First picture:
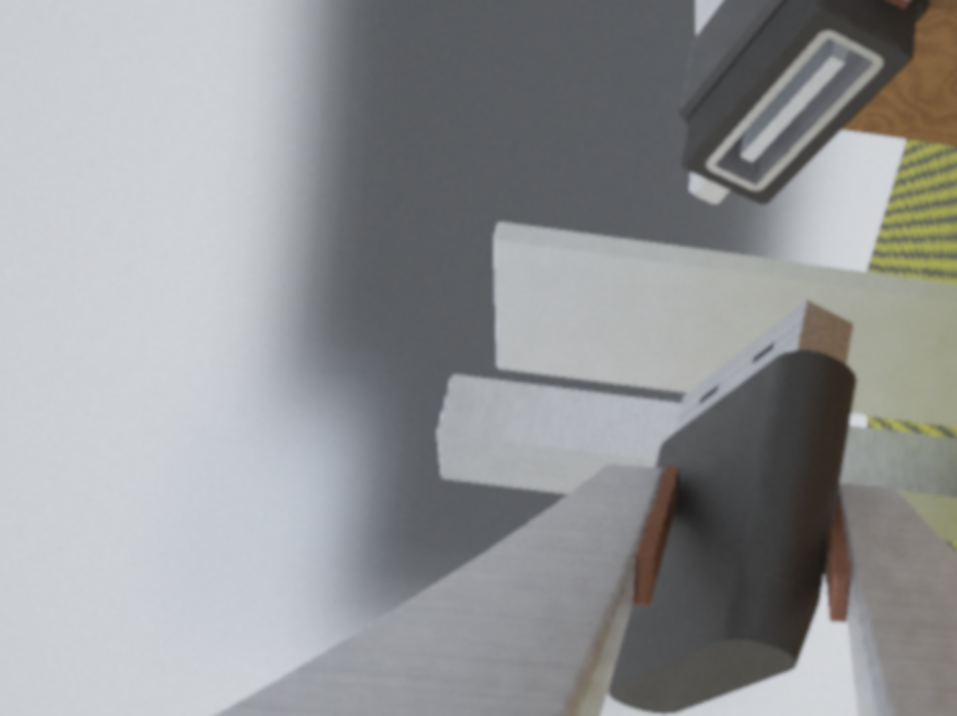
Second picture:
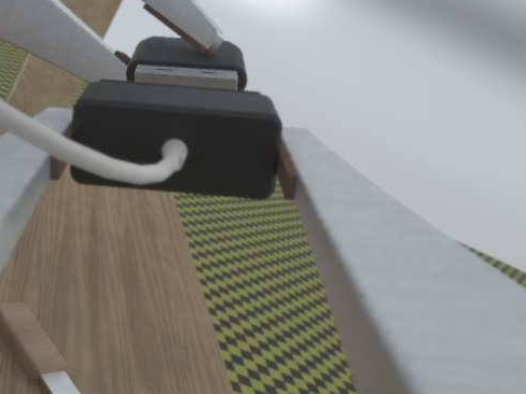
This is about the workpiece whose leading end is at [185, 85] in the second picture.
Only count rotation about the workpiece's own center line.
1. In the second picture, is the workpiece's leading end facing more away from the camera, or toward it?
Toward
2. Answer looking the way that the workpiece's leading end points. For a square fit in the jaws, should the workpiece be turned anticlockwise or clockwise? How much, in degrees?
Anticlockwise, 29 degrees
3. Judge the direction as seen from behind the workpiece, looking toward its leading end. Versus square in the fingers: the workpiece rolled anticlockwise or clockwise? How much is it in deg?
Clockwise, 29 degrees
